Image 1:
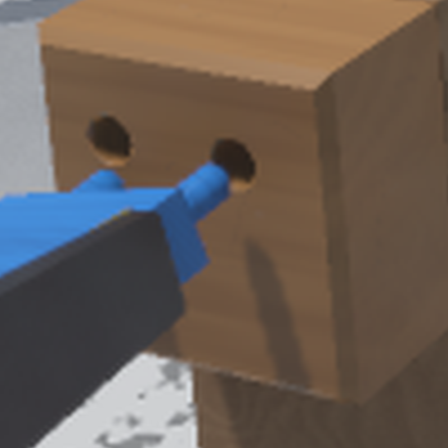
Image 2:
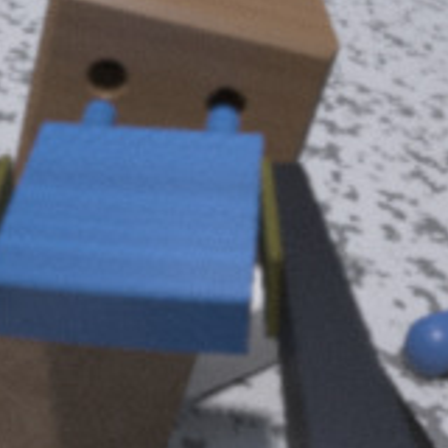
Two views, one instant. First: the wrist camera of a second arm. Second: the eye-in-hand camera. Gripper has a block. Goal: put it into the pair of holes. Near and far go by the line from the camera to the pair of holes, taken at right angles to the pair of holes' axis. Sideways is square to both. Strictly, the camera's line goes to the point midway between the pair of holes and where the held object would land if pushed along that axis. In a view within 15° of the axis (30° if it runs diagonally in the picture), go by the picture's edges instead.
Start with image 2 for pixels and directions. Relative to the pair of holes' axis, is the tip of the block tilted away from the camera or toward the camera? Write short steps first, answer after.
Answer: Tip at (162, 115)
30 mm back along its center line: (127, 270)
If it were straight, that would be at (157, 251)
The difference has a component of 21.6 px away from the camera
At about 7.62 px/mm, that's 21.6 / 7.62 = 2.8 mm
Its rear end leans asin(2.8 / 30) = 5° that way, so its tip points toward the camera
Answer: Toward
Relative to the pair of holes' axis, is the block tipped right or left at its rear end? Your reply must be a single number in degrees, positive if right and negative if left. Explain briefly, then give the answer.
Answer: Tip at (162, 115)
30 mm back along its center line: (127, 270)
If it were straight, that would be at (157, 251)
The difference has a component of 30.6 px left
At about 9.6 px/mm, that's 30.6 / 9.6 = 3.2 mm
Its rear end leans asin(3.2 / 30) = 6° that way, so its tip points right
Answer: -6
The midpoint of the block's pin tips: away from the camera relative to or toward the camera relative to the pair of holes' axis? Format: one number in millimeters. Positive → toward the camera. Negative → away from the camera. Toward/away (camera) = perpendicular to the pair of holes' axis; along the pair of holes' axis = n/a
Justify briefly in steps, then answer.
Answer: Image 2: tip at (162, 115), pair of holes at (166, 92)
Image 1: tip at (166, 181), pair of holes at (170, 152)
Let g be the gap along the axis, d the offset away from image 2's camera, and s the offset to the right in image 2
s ≈ -0.5 mm
In image 2 it looks 3.0 mm out along the axis: 0.45 g + 0.89 d = 3.0
In image 1 it looks 1.9 mm out along the axis: 0.7 g + 0.27 d - 0.66 s = 1.9
Solving: g = 1.2 mm, d = 2.8 mm
Answer: -2.8
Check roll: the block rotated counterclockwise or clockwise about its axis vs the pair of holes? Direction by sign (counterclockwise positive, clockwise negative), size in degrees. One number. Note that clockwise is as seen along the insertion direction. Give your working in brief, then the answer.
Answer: Across its tip, its midline runs from (87, 110) to (239, 119)
Matched to the pair of holes, that would run from (88, 94) to (236, 135)
So it's rolled about 15° counterclockwise
Answer: 15
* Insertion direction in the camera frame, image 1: [0.48, -0.22, 0.85]
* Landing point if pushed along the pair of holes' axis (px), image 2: (162, 110)
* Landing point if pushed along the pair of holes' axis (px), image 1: (173, 176)
